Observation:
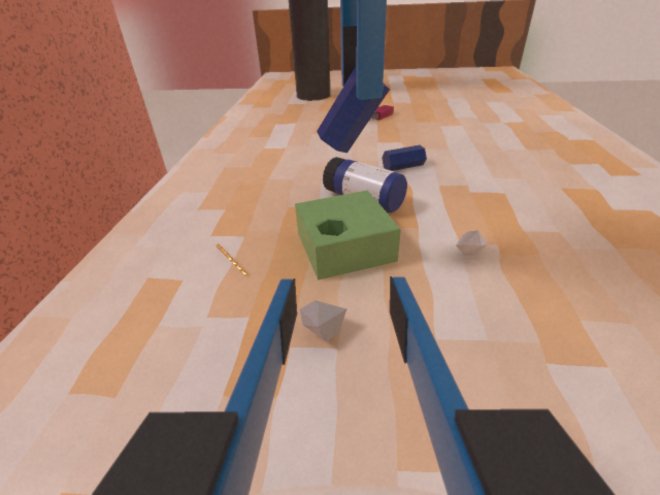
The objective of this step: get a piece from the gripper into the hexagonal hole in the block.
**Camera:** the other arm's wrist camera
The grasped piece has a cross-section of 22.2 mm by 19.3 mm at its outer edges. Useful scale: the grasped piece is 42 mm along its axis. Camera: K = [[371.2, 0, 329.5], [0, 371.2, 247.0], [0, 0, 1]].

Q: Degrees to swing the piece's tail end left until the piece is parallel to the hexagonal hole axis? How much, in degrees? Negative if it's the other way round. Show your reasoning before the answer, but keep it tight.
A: Tip at (331, 142)
20 mm back along its center line: (350, 112)
If it were straight, that would be at (330, 107)
The difference has a component of 20.1 px right
At about 1.78 px/mm, that's 20.1 / 1.78 = 11.3 mm
Its tail end leans asin(11.3 / 20) = 34° that way, so its tip points left
Final answer: 34

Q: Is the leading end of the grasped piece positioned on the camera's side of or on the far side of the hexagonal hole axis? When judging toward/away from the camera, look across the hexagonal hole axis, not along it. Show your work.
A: Tip at (331, 142), hexagonal hole at (332, 226)
Gap along the axis ≈ 62.8 mm
Pushed straight in, it lands at (335, 230)
Its miss has a component of 3.8 px towards the camera
Scale that way ≈ 0.8 px/mm
Offset = 3.8 / 0.8 = 4.7 mm
Final answer: Camera's side

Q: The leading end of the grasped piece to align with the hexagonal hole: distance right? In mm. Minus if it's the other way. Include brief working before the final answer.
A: Tip at (331, 142), hexagonal hole at (332, 226)
Gap along the axis ≈ 62.8 mm
Pushed straight in, it lands at (335, 230)
Its miss has a component of 2.5 px right
Scale that way ≈ 1.43 px/mm
Offset = 2.5 / 1.43 = 1.7 mm
Final answer: -1.7

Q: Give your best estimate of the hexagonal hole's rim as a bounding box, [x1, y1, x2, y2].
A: [317, 218, 347, 234]

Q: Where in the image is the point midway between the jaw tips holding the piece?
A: (361, 92)

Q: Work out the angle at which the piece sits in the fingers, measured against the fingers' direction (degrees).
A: 35

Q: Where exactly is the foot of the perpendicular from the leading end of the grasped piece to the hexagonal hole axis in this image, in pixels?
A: (328, 139)
